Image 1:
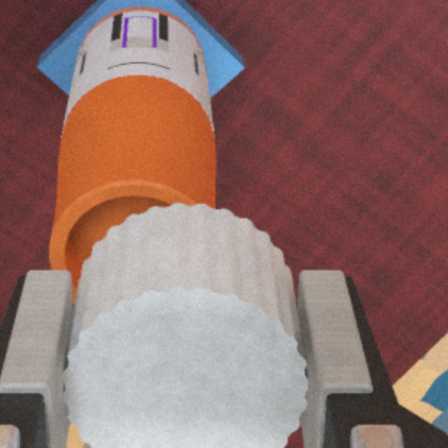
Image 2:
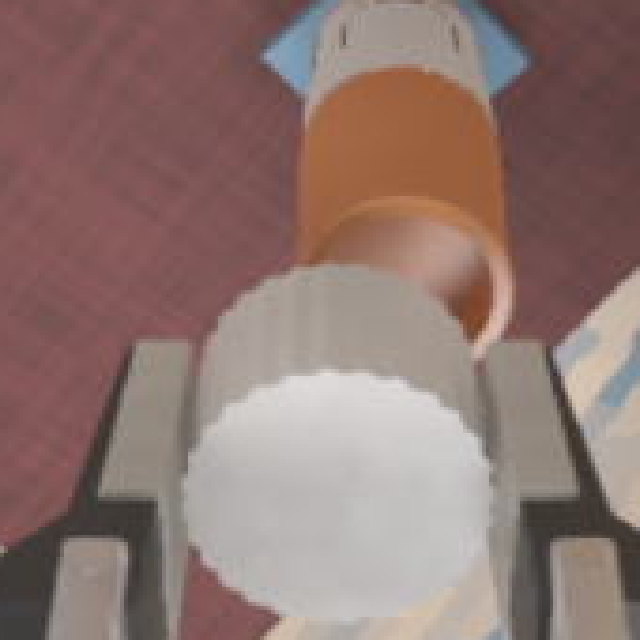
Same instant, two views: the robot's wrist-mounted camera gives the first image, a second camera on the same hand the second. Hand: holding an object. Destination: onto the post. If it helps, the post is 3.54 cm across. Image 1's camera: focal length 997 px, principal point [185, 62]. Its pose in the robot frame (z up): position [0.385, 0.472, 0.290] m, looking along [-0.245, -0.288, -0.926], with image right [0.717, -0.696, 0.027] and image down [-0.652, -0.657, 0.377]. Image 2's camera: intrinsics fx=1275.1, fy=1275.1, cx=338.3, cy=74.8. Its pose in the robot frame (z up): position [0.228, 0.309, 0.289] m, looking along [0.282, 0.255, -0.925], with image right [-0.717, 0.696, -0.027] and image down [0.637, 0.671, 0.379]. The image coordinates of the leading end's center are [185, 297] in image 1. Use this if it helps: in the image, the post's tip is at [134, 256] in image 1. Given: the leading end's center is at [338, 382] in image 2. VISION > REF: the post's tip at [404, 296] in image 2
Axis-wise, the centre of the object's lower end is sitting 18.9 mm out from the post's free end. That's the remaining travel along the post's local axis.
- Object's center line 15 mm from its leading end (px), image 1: [185, 348]
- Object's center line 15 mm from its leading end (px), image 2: [338, 447]
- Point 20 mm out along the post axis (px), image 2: [407, 369]
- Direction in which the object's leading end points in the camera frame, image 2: [0.00, -0.38, 0.93]
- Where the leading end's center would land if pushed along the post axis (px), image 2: [341, 312]
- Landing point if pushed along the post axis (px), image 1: [183, 242]

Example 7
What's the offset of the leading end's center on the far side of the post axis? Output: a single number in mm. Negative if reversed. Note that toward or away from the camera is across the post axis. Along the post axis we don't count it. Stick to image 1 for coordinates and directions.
-3

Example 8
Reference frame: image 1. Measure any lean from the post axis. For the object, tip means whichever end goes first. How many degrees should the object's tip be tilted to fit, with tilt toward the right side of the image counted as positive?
-2°

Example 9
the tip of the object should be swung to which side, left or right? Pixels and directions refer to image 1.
left

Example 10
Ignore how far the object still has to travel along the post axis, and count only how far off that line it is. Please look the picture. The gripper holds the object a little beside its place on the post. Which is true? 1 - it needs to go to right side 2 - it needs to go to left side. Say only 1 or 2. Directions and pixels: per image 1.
2

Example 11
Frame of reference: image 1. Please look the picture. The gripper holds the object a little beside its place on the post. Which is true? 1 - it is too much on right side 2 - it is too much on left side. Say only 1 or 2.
1

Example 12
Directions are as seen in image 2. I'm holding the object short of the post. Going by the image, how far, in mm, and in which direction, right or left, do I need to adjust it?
10 mm, right
